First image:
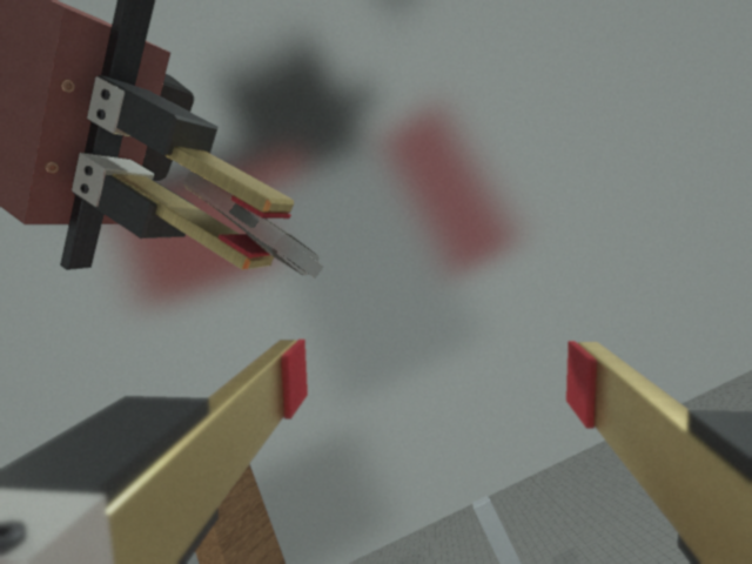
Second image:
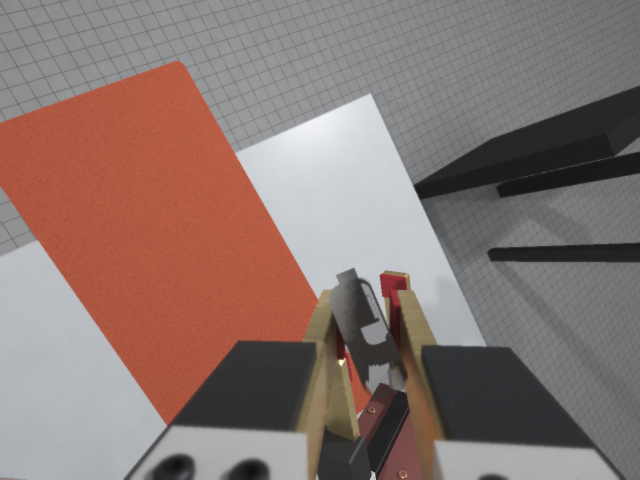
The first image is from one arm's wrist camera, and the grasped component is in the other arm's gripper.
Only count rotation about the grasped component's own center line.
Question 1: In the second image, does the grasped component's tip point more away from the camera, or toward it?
away
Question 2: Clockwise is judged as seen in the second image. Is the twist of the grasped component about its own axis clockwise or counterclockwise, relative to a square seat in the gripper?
counterclockwise
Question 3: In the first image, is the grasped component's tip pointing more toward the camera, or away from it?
toward
